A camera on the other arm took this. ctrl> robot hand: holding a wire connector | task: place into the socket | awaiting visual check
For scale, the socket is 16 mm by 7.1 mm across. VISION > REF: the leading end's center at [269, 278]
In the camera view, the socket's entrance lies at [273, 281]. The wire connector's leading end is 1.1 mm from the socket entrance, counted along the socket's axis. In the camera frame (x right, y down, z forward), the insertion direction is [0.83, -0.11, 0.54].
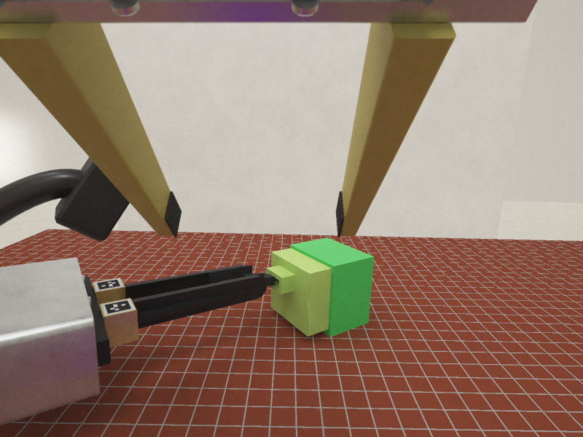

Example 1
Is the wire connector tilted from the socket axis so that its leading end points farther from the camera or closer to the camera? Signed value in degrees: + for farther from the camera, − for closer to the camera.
+7

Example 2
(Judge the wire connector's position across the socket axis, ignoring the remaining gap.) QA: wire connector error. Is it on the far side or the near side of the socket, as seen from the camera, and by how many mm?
Far side, 4.2 mm

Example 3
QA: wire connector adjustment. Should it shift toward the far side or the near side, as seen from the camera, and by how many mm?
Near side, 4.2 mm

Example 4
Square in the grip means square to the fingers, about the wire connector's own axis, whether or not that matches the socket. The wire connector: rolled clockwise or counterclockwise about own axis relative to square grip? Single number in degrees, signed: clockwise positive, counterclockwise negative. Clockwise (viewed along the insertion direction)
-8

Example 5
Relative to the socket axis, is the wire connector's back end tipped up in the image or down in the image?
up

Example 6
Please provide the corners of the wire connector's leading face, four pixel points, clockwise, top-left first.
[263, 272], [275, 276], [274, 285], [263, 281]

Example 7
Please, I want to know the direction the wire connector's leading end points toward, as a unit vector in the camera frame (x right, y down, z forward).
[0.79, 0.02, 0.62]

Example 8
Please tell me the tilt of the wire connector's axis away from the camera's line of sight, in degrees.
56°

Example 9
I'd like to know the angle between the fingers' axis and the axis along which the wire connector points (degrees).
8°

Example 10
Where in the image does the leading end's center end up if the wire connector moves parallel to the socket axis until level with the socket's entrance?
[270, 278]

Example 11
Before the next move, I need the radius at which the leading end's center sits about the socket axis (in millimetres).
4.8 mm
